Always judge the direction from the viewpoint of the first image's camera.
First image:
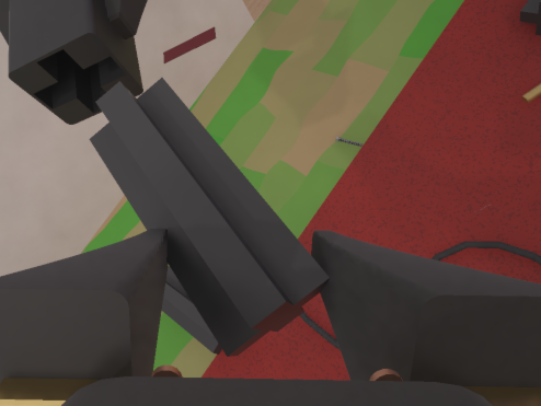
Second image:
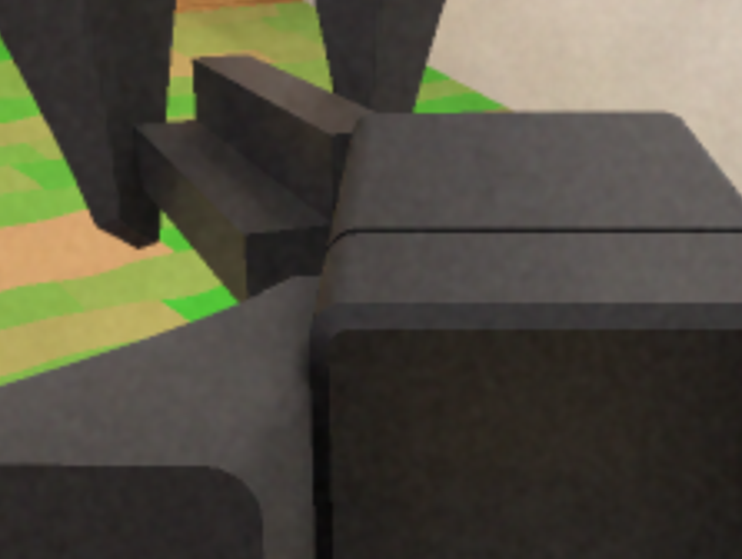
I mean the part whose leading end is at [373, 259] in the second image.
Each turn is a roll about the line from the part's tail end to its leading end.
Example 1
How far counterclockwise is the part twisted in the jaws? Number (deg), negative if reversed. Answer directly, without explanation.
24
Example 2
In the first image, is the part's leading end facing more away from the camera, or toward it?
away
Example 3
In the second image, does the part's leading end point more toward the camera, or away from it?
toward
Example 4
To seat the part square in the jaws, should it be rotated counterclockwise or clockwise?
clockwise
